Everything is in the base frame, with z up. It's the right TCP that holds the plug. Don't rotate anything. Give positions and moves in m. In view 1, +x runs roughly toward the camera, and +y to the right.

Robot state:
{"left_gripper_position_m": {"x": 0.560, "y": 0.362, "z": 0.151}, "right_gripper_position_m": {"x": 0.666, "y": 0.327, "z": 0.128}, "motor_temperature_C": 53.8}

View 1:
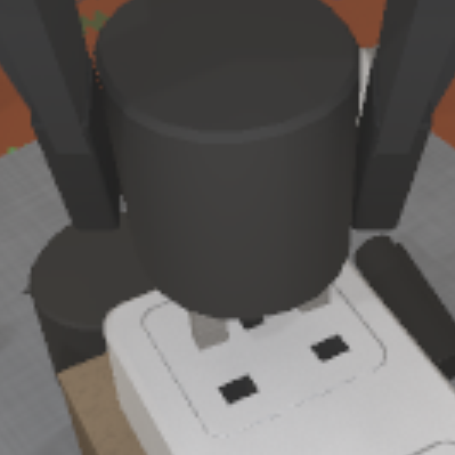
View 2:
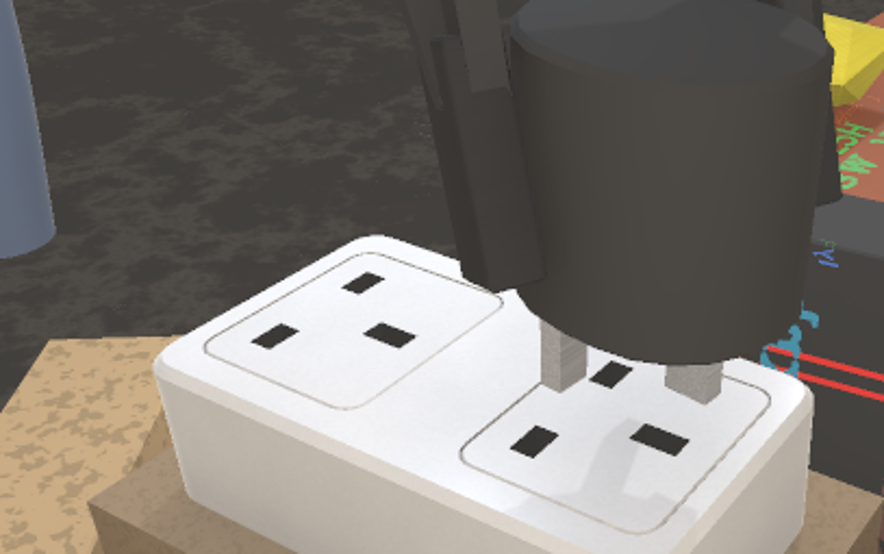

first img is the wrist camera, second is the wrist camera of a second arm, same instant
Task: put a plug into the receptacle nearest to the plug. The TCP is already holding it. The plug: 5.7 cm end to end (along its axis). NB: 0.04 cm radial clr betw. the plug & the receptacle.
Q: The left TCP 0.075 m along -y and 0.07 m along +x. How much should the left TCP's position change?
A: {"x": 0.070, "y": -0.075, "z": 0.000}

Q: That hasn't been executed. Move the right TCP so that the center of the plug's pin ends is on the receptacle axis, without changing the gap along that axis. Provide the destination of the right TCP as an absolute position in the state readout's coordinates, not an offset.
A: {"x": 0.669, "y": 0.332, "z": 0.128}

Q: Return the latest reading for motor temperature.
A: 53.8 C
